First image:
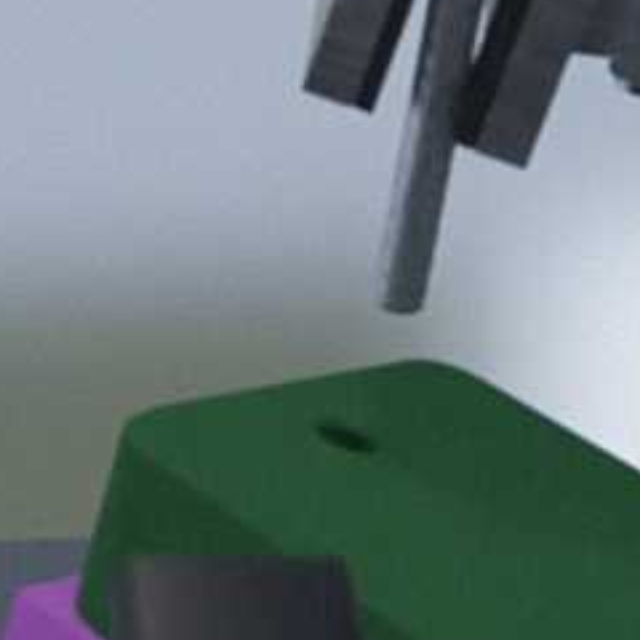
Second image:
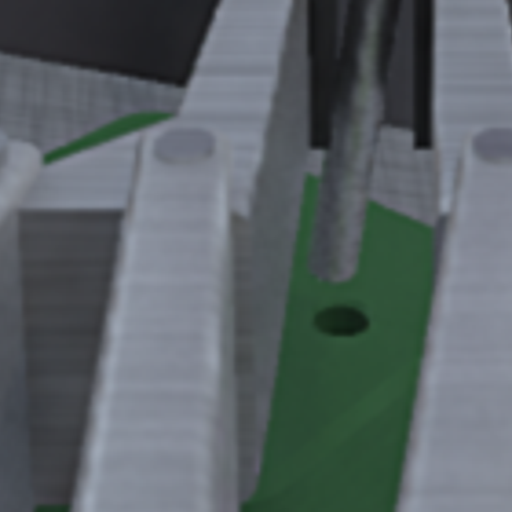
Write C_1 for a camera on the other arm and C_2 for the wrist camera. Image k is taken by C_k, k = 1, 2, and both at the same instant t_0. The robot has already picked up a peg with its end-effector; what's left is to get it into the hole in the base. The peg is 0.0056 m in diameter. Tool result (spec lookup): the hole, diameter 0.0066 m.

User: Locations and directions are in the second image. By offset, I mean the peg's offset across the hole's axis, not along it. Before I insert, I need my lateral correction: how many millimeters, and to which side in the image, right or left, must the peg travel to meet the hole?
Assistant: 1.5 mm, right
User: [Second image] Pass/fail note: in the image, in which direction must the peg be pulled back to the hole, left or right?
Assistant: Right
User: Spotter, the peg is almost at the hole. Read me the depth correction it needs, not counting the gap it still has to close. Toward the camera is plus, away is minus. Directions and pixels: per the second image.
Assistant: -9.4 mm
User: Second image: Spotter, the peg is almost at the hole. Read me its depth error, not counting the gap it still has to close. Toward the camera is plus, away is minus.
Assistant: +9.4 mm
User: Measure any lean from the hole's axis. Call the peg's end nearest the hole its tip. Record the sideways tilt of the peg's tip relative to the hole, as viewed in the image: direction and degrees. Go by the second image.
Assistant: Left, 5.7°
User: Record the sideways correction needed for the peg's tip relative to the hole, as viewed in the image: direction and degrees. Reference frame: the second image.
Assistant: Right, 5.7°
